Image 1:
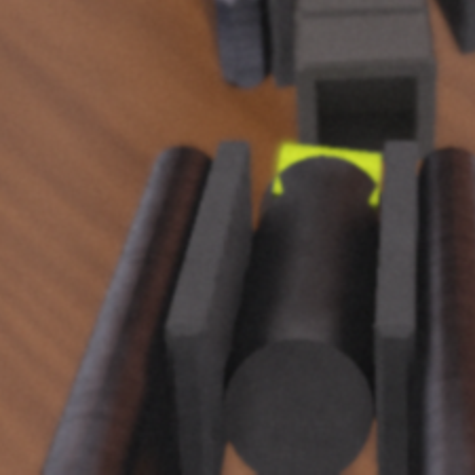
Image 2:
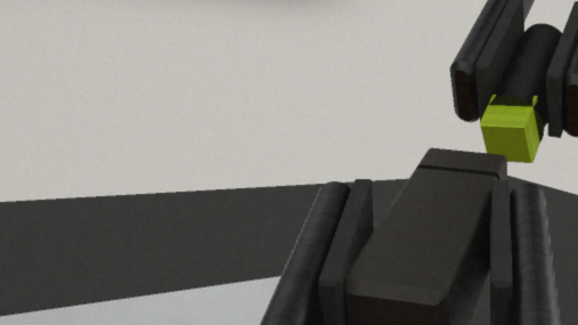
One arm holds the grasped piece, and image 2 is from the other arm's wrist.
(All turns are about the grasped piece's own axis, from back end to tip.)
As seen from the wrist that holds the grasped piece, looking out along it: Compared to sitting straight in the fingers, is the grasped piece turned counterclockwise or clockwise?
Clockwise
